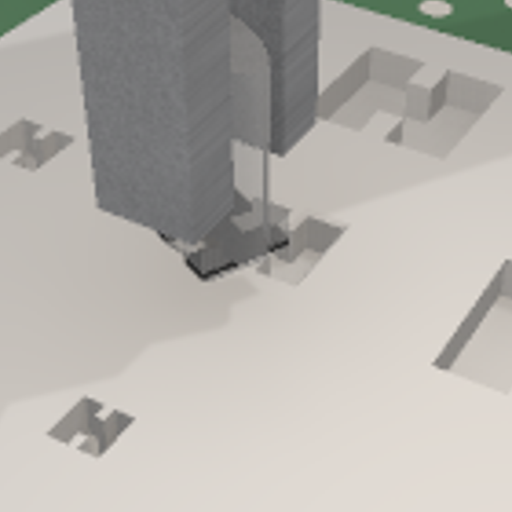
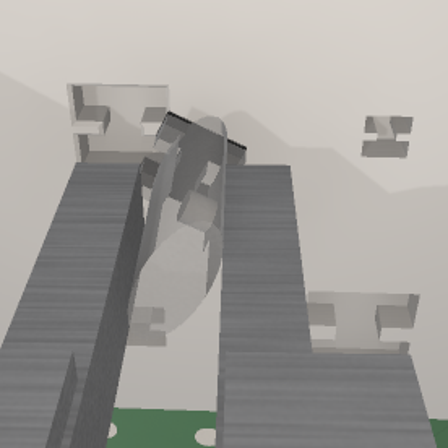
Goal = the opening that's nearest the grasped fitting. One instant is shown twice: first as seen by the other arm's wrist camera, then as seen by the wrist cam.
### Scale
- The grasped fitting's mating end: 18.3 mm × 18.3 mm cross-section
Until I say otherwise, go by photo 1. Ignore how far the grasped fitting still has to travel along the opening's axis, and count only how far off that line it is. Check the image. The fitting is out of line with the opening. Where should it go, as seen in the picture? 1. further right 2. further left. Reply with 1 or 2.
1

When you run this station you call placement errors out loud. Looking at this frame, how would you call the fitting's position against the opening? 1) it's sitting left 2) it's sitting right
1

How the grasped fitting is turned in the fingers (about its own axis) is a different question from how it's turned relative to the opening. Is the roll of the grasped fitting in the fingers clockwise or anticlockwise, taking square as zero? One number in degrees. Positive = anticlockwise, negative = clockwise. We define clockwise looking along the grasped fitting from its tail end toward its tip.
-26.9

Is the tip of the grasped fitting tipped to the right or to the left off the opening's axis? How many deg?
right, 0.7°

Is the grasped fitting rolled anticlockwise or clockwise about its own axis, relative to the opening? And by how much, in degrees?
clockwise, 26.9°

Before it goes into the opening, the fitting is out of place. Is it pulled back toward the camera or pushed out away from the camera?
Pulled back

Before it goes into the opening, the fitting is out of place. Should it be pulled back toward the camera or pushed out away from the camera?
Pushed out
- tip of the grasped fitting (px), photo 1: [220, 260]
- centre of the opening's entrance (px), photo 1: [274, 236]
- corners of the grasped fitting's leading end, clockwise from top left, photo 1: [190, 256], [227, 241], [250, 264], [213, 279]
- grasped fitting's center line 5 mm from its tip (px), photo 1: [219, 239]
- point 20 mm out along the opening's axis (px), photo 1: [275, 150]
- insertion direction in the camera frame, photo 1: [-0.06, 0.72, 0.69]
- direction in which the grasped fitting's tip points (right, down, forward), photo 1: [-0.05, 0.70, 0.71]
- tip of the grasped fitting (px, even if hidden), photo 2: [190, 149]
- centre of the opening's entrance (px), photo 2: [121, 130]
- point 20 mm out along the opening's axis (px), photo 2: [104, 175]
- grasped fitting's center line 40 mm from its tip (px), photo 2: [177, 257]
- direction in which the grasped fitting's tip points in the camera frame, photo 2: [0.01, -0.55, 0.84]
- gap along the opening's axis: 3.9 mm
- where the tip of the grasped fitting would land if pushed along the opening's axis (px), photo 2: [192, 141]
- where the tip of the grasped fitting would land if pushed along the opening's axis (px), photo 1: [220, 276]

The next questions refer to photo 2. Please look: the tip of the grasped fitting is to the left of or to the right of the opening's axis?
right

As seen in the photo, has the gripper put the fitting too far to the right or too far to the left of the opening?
It has put it too far to the right.
